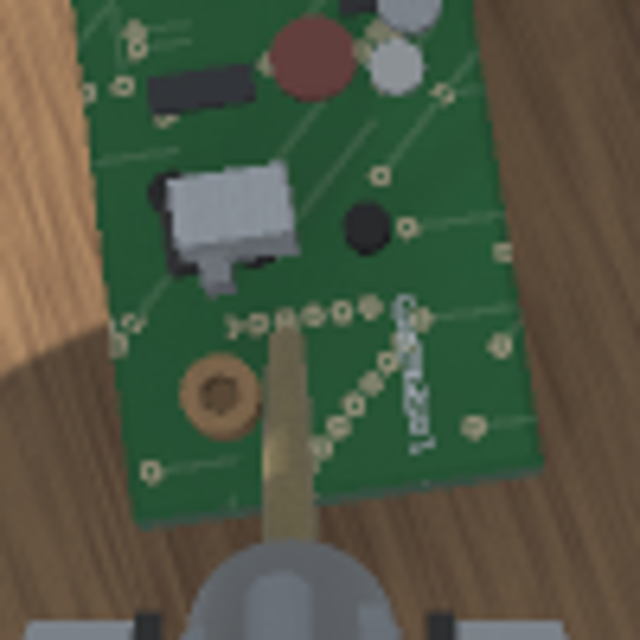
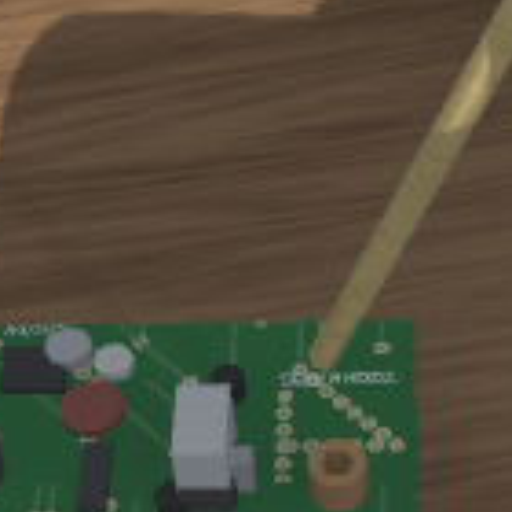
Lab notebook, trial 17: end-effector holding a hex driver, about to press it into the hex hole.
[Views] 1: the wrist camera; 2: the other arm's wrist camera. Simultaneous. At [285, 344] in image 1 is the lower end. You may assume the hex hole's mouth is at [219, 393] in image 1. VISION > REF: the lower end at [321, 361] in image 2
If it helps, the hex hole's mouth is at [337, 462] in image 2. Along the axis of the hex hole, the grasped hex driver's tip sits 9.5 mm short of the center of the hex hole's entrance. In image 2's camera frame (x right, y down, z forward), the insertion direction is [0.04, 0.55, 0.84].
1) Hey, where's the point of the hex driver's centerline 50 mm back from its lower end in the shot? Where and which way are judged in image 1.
[289, 523]

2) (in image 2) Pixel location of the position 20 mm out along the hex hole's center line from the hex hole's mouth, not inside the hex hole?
[330, 339]

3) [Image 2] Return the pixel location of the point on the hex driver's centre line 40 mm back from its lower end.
[483, 73]

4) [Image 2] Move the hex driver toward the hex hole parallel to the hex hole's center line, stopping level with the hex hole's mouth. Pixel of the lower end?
[324, 417]

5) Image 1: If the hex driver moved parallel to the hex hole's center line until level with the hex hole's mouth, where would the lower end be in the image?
[293, 365]

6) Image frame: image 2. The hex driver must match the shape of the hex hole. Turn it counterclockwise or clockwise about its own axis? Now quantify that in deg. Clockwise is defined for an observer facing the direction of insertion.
Unclear from this view: probably between 3 degrees counterclockwise and 40 degrees counterclockwise. I'd look again from closer, or from another side.

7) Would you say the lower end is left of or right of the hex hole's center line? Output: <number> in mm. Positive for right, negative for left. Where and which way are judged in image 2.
-1.1

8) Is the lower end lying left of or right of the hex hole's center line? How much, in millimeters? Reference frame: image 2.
Left, 1.1 mm

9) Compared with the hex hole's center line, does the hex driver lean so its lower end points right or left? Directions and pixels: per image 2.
Left

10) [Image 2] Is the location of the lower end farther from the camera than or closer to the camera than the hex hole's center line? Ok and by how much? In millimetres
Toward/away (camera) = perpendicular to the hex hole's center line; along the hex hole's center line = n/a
Farther, 6.5 mm
